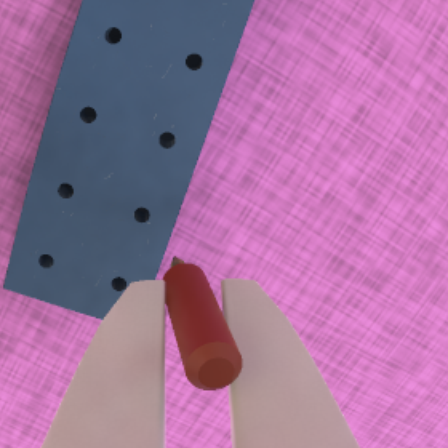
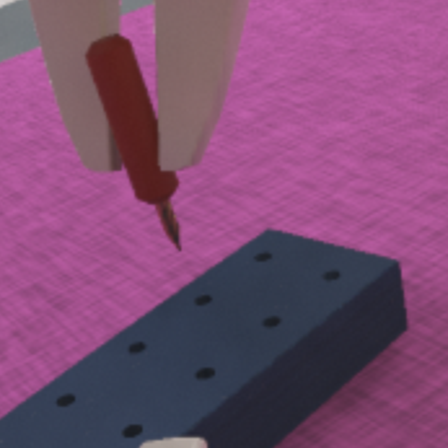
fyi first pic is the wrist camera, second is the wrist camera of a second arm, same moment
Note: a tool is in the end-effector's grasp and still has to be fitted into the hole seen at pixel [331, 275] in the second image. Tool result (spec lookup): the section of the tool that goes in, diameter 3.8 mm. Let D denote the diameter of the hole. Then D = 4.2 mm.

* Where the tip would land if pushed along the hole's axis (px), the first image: [174, 246]

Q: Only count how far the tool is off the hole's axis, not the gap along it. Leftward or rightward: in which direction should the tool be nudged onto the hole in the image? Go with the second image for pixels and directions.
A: Rightward

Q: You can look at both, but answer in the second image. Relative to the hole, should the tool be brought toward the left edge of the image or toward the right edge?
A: It should be brought toward the right edge.

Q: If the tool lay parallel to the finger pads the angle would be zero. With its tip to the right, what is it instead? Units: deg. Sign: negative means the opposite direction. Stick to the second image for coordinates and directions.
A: 8
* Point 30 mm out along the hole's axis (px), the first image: [20, 311]

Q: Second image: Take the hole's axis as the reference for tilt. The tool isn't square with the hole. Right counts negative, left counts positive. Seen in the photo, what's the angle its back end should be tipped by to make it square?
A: -6°

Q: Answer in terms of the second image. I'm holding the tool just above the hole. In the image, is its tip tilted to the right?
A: Yes
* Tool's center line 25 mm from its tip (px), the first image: [190, 302]
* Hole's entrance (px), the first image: [46, 261]
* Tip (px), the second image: [179, 250]
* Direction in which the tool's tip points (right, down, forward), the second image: [0.25, 0.83, 0.49]
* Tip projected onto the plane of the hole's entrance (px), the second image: [186, 278]
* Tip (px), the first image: [174, 257]

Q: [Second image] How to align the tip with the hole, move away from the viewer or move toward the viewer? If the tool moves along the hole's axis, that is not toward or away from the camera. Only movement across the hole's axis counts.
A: Toward
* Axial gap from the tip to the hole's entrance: 8 mm
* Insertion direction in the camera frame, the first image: [0.01, -0.33, 0.94]
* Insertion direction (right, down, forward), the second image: [0.12, 0.82, 0.56]
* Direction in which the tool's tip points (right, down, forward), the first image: [-0.13, -0.35, 0.93]
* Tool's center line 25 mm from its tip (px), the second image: [144, 153]

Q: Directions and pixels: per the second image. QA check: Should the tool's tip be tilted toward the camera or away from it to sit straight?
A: The tip should be tilted 5° away from the camera.

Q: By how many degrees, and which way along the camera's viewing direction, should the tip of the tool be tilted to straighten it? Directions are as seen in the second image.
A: 5° away from the camera
